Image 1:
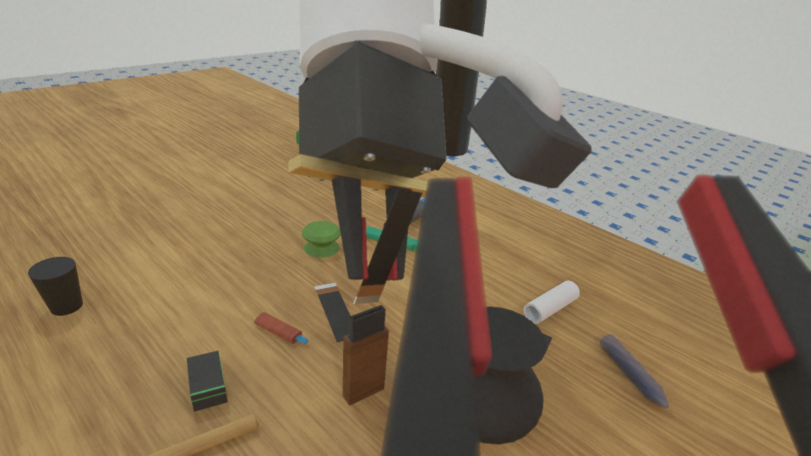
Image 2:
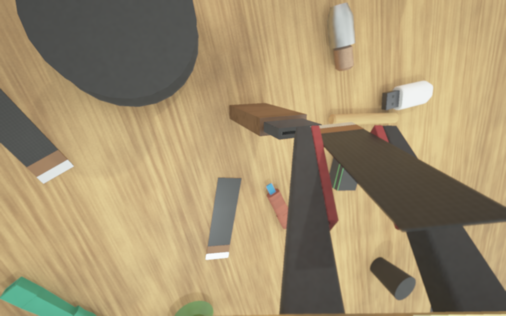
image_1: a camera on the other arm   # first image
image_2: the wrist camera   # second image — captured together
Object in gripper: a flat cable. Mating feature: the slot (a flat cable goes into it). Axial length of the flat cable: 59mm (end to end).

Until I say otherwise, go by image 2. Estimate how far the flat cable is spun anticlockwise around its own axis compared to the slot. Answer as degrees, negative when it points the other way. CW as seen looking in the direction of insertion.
+6.0

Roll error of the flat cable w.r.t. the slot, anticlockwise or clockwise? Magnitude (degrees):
6.0° anticlockwise

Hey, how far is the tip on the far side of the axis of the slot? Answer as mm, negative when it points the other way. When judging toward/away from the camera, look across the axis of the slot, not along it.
+2

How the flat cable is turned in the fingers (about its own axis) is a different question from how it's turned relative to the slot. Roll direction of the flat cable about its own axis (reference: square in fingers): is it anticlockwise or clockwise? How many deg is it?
6.0° anticlockwise

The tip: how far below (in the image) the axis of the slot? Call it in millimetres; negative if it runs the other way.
-6

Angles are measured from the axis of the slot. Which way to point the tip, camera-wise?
Toward the camera.
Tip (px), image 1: (366, 302)
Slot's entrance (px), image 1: (367, 313)
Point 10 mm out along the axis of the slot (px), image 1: (368, 297)
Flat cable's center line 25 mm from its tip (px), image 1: (384, 257)
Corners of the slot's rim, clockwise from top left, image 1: (352, 317), (380, 307), (381, 308), (354, 319)
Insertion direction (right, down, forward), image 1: [-0.08, 0.84, 0.53]
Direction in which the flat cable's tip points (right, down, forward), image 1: [-0.36, 0.88, 0.30]
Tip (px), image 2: (329, 125)
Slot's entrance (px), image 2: (300, 131)
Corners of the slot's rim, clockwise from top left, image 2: (282, 132), (318, 128), (318, 131), (282, 135)
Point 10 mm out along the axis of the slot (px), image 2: (316, 137)
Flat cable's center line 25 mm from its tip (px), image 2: (358, 146)
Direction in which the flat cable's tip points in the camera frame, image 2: [-0.01, -0.34, 0.94]
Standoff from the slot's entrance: 12 mm
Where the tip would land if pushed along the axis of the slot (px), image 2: (310, 119)
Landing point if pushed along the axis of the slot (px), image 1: (365, 321)
